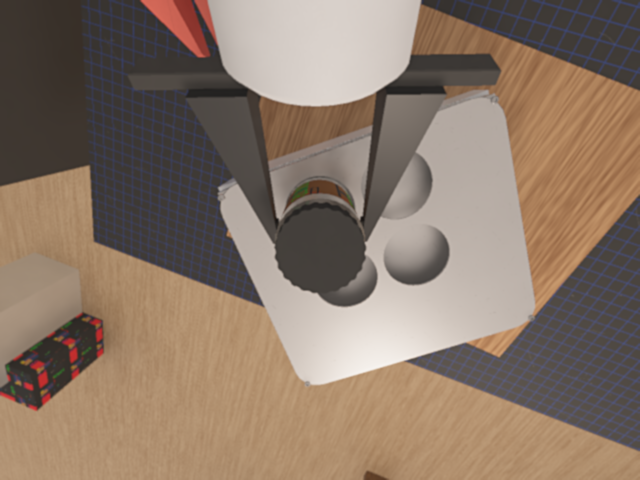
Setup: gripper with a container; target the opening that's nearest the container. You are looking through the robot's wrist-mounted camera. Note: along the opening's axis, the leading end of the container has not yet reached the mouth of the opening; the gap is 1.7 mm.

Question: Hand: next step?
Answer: It's lined up and straight, so push it straight in.
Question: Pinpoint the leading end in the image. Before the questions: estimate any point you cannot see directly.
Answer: [319, 210]
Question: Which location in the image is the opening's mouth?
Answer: [320, 211]
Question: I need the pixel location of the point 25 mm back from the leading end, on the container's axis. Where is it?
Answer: [319, 219]
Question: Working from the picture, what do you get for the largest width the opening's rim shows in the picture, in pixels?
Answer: 70 px
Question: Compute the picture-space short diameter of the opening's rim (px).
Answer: 68 px
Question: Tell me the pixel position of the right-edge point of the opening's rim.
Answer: [355, 211]
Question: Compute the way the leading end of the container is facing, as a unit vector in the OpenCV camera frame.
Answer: [-0.03, -0.33, 0.94]
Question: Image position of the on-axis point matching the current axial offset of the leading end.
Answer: [320, 211]
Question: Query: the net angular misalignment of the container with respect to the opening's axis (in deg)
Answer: 0°
